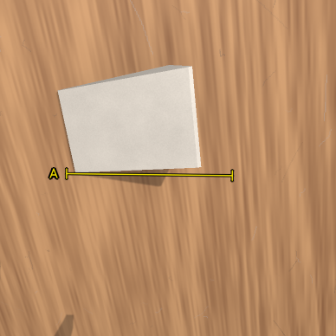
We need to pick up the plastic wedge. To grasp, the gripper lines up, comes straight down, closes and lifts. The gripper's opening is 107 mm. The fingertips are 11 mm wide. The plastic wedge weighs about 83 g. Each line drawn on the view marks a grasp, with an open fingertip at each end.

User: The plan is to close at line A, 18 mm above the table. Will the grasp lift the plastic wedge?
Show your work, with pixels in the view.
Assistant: Open fingertips: [66, 173] and [232, 175]
Way in: clear.
The fingers overlap it by 7 mm from their tips.
They meet a corner or a slope.
That's too steep for friction to hold.
Answer: No
